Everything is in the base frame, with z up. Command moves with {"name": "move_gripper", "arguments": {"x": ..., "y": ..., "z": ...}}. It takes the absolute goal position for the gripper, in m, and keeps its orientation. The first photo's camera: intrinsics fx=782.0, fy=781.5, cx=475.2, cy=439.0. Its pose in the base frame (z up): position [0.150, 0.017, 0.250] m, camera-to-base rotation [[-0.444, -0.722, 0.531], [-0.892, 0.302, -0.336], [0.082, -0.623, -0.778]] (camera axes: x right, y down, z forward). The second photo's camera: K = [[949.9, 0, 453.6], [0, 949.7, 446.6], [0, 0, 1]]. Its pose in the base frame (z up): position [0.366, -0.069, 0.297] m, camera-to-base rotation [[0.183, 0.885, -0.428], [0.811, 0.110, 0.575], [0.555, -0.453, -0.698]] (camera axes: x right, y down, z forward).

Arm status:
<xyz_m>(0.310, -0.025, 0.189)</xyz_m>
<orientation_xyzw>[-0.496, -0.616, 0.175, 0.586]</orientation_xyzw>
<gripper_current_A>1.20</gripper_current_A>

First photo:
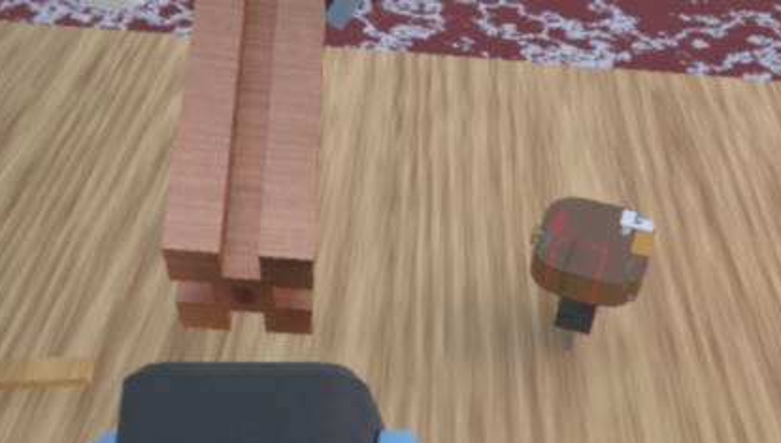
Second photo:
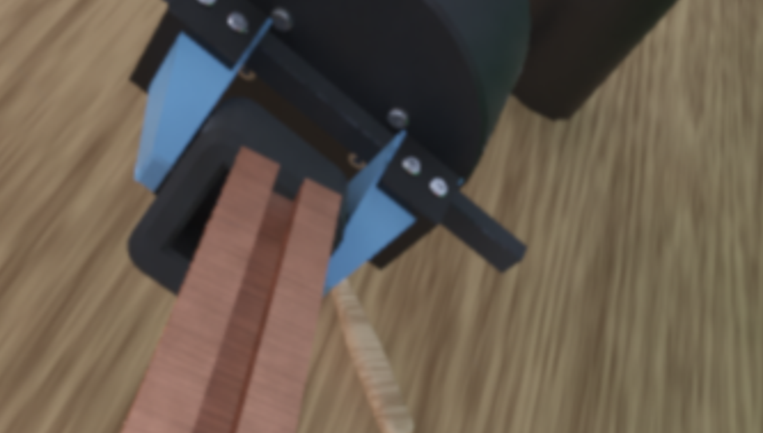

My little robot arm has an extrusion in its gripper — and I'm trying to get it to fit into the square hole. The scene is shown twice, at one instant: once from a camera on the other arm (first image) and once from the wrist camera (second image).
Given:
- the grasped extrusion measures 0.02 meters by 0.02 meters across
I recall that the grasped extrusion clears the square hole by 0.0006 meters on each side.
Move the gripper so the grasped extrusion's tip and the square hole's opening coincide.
{"name": "move_gripper", "arguments": {"x": 0.304, "y": -0.024, "z": 0.173}}
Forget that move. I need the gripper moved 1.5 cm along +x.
{"name": "move_gripper", "arguments": {"x": 0.325, "y": -0.025, "z": 0.189}}
